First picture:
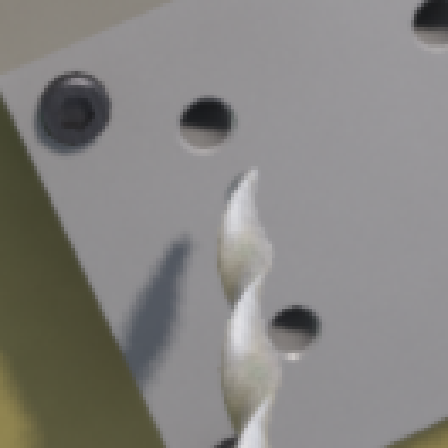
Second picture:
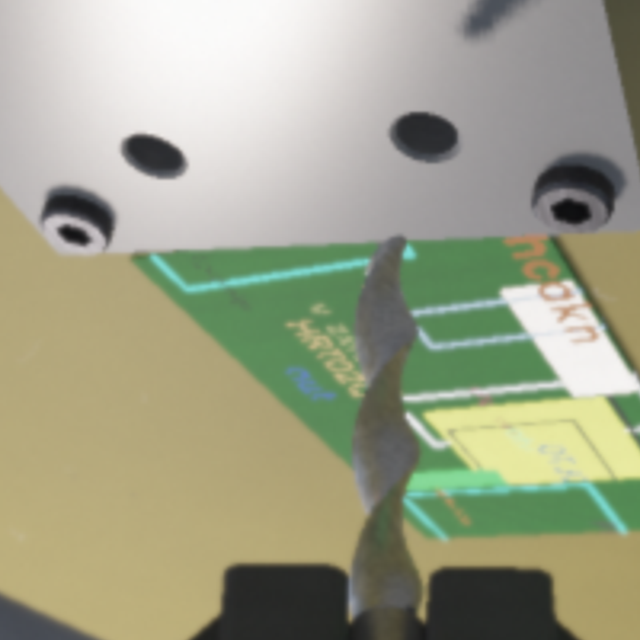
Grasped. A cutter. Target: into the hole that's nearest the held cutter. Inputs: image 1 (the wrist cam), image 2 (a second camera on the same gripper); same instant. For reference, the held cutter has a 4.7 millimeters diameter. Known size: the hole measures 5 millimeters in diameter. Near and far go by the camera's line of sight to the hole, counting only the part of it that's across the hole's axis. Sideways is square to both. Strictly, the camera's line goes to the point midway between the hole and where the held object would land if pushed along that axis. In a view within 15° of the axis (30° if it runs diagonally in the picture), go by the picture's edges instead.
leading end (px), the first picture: [241, 186]
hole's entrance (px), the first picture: [206, 126]
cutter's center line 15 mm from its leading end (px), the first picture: [248, 323]
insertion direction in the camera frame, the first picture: [-0.19, -0.23, 0.96]
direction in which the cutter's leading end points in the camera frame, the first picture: [-0.02, -0.52, 0.86]
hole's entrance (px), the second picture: [425, 138]
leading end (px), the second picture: [386, 257]
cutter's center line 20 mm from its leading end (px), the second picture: [386, 455]
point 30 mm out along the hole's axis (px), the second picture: [354, 487]
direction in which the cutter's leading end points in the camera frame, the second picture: [0.00, -0.82, 0.57]
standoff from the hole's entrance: 11.5 mm
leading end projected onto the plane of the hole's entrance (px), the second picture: [413, 129]
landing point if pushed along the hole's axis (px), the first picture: [217, 132]
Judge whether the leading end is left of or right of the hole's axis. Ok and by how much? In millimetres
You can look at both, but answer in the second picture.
1.1 mm left
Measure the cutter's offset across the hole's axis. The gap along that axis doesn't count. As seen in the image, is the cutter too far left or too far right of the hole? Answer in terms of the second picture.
Too far left
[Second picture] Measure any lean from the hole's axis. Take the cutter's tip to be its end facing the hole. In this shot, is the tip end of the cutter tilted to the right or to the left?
It's tilted to the left.
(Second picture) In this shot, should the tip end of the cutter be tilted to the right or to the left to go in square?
It should be tilted to the right.
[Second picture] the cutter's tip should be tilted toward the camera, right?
yes
